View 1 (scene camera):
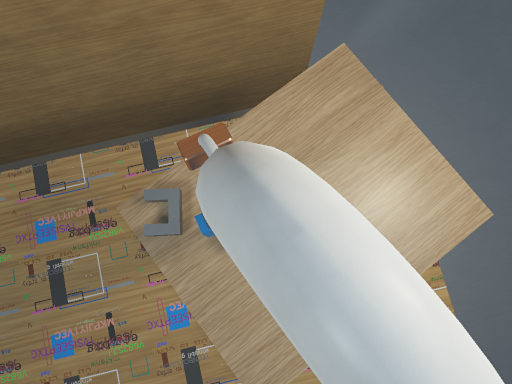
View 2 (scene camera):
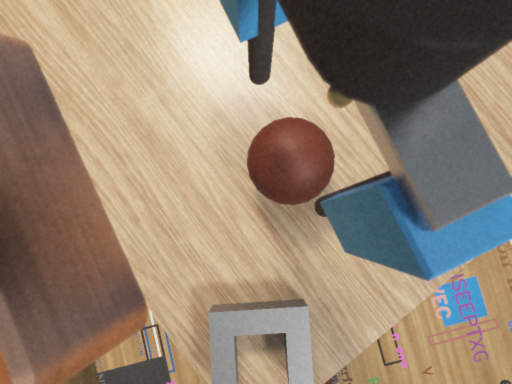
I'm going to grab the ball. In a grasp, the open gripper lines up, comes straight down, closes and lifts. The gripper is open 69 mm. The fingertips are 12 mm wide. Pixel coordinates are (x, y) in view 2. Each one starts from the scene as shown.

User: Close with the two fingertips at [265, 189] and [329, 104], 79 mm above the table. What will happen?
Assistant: The fingers miss it, and close on air.

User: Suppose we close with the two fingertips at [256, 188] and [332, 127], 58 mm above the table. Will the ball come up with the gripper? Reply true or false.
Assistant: false

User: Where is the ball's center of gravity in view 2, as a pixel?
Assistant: [290, 161]
